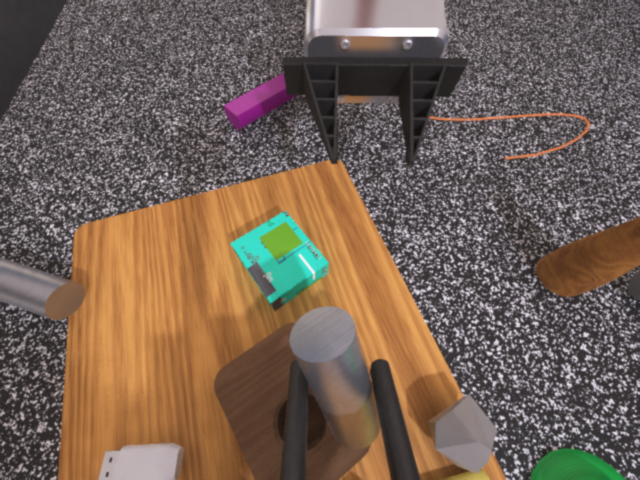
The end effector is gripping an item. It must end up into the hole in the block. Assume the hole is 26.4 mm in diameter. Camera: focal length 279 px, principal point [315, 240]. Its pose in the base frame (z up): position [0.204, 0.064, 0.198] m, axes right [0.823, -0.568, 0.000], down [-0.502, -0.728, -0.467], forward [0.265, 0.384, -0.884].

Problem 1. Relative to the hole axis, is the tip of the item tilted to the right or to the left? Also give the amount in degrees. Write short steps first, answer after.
Tip at [355, 419]
50 mm back along its center line: [332, 359]
If it were straight, that would be at [373, 434]
The difference has a component of 34.2 px to the left
At about 2.63 px/mm, that's 34.2 / 2.63 = 13.0 mm
Its tail end leans asin(13.0 / 50) = 15° that way, so its tip points to the right
So: Right, 15°
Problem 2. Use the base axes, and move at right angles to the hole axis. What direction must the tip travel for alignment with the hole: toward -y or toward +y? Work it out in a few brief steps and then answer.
Move to the right ≈ -27.2 mm, along [0.82, -0.57, 0.00]
Move toward the bottom of the picture ≈ 1.6 mm, along [-0.57, -0.82, 0.00]
y: -27.2 × -0.57 + 1.6 × -0.82 = 14.2 mm
So: +y
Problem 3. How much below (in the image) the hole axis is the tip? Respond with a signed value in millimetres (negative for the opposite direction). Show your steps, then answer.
Tip at [355, 419], hole at [301, 421]
Gap along the axis ≈ 8.3 mm
Pushed straight in, it lands at [353, 418]
Its miss has a component of 3.5 px toward the top of the picture
Scale that way ≈ 2.24 px/mm
Offset = 3.5 / 2.24 = 1.6 mm
So: -1.6
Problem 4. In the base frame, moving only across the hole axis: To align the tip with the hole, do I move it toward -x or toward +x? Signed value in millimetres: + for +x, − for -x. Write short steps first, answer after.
Move to the right ≈ -27.2 mm, along [0.82, -0.57, 0.00]
Move toward the bottom of the picture ≈ 1.6 mm, along [-0.57, -0.82, 0.00]
x: -27.2 × 0.82 + 1.6 × -0.57 = -23.2 mm
So: -23.2
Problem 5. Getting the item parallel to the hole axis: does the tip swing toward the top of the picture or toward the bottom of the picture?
Up
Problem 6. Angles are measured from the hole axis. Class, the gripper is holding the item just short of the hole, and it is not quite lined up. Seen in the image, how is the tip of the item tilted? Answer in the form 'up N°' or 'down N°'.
down 29°
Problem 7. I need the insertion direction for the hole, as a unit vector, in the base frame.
[0.00, 0.00, -1.00]
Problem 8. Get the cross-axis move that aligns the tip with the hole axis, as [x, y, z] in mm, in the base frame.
[-23.3, 14.2, 0.0]
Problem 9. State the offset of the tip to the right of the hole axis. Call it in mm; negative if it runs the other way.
27.2
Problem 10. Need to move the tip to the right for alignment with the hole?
No
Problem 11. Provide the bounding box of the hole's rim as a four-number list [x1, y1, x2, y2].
[277, 393, 326, 452]
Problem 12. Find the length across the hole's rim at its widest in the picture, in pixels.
59 px
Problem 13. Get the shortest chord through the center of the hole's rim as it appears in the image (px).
50 px
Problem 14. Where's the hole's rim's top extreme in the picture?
[302, 393]
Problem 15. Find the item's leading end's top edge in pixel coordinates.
[355, 393]
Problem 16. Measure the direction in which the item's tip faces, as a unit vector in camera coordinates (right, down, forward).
[0.26, 0.82, 0.51]
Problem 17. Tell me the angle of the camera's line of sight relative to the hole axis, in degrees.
6°
